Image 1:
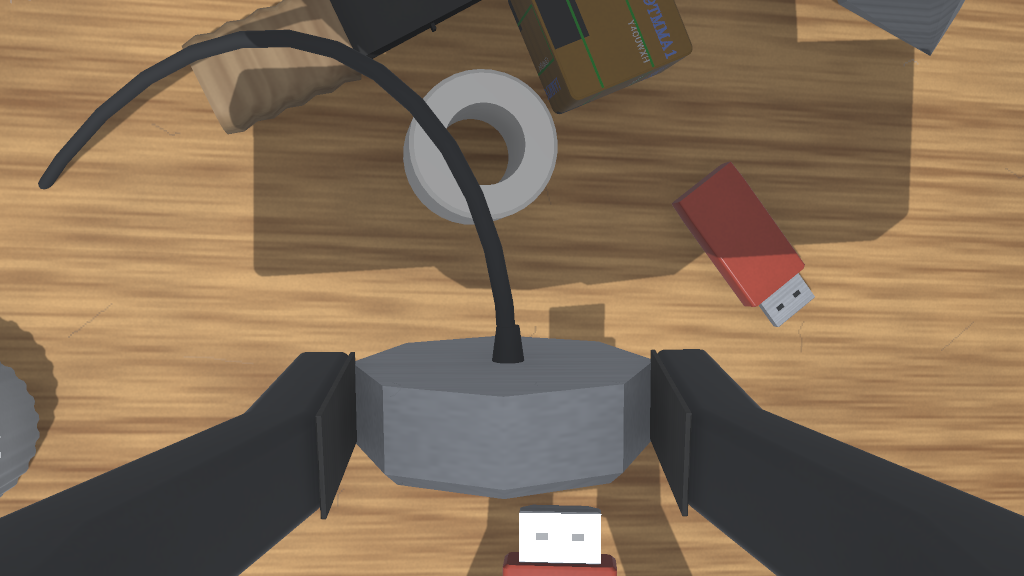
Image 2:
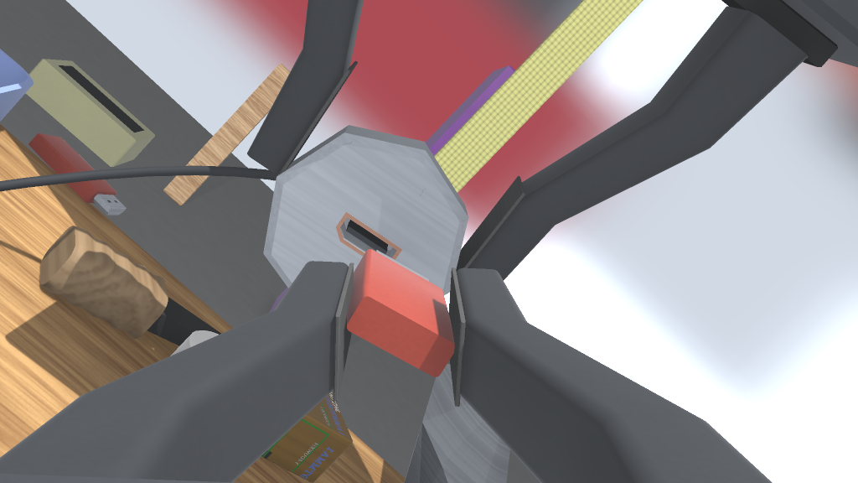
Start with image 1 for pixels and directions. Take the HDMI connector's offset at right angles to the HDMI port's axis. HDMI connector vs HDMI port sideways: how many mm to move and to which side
8.9 mm, left
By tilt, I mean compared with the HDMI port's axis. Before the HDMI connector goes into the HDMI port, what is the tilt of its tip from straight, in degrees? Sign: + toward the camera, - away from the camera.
-4.0°
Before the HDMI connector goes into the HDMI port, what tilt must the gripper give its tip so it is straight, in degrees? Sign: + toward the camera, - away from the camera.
+4.0°
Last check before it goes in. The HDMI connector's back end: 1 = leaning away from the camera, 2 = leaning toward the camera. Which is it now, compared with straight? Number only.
2
